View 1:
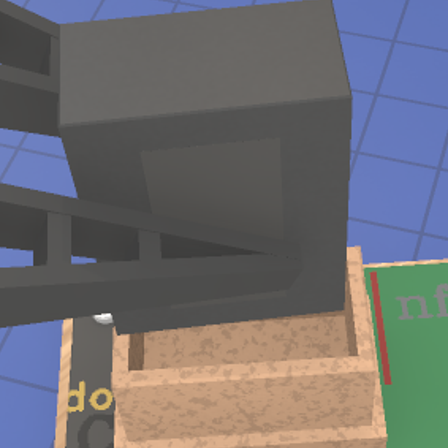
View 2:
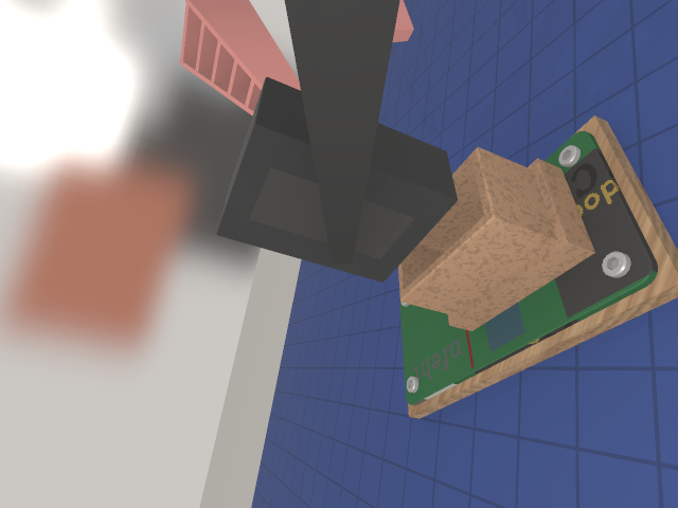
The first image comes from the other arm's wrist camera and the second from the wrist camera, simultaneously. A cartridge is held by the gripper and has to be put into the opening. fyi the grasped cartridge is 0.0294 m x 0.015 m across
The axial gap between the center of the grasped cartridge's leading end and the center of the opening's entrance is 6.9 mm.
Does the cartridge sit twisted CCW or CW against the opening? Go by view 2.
It sits twisted 3° CCW.
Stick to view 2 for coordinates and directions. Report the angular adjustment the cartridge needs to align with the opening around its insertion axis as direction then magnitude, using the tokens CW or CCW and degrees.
CW 3
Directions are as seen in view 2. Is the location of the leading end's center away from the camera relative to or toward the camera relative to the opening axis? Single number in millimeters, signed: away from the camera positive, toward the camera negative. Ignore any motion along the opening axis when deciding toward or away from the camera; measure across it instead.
-2
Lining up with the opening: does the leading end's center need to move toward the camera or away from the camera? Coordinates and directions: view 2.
away
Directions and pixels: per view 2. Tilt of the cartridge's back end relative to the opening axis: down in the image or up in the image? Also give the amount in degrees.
0 deg
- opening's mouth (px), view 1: (241, 312)
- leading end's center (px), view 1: (226, 276)
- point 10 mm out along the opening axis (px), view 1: (236, 270)
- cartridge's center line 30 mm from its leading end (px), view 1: (208, 122)
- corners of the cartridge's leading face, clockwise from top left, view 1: (114, 243), (328, 220), (344, 311), (117, 336)
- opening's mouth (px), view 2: (435, 229)
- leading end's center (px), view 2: (413, 221)
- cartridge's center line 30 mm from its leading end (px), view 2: (286, 177)
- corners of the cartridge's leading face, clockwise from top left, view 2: (447, 151), (458, 200), (383, 282), (380, 236)
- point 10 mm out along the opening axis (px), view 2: (398, 216)
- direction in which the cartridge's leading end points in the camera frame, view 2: [0.91, 0.27, 0.31]
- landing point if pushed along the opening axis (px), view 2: (439, 229)
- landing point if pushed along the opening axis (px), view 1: (229, 305)
